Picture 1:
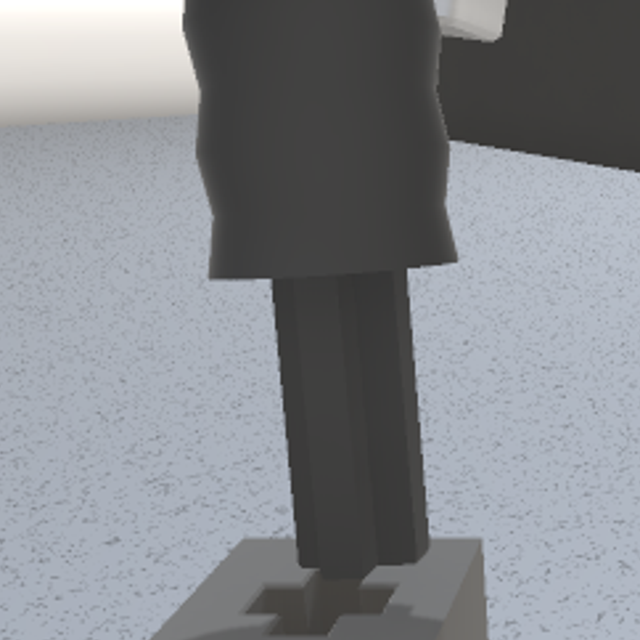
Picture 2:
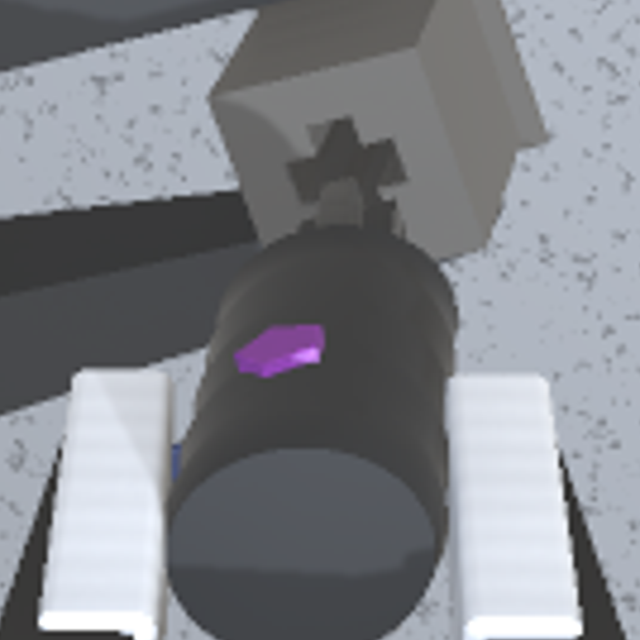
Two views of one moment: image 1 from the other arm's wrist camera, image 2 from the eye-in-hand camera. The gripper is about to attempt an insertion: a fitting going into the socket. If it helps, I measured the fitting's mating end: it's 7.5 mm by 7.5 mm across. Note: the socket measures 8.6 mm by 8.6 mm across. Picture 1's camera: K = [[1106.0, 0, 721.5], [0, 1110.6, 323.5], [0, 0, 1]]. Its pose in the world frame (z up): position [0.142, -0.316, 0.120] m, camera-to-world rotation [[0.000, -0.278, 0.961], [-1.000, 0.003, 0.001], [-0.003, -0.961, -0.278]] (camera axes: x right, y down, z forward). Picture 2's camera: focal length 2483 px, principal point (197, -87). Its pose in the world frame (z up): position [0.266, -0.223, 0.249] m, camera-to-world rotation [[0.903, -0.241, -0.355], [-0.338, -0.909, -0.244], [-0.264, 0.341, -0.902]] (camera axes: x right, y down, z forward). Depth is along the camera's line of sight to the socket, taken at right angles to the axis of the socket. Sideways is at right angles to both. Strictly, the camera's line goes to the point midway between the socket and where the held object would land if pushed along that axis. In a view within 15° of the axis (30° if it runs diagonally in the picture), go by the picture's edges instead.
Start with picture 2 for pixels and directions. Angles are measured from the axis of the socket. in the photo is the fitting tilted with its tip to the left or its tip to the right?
left

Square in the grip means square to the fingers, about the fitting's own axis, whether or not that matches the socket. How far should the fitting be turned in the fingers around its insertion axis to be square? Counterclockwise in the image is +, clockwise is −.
-16°

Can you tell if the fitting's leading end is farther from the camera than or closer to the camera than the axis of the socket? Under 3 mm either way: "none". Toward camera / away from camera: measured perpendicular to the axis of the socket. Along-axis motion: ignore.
none

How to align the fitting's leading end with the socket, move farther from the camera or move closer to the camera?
closer

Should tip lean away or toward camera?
toward

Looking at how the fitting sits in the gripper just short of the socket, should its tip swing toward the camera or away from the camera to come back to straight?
Its tip should swing 8° toward the camera.

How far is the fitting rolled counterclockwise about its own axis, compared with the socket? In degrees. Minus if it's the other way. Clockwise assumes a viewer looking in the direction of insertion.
-3

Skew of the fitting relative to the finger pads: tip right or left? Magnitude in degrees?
right, 4 degrees
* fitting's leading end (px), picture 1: (365, 560)
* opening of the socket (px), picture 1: (320, 598)
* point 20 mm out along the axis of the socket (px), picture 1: (288, 292)
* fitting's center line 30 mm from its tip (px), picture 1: (321, 75)
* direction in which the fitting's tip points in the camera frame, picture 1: [0.05, 0.99, 0.11]
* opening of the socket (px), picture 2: (346, 173)
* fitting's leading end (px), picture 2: (353, 224)
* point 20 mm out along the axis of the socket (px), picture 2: (288, 300)
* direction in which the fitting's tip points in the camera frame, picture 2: [0.12, -0.25, 0.96]
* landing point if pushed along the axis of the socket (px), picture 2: (359, 208)
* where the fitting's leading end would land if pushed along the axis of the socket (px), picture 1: (369, 598)
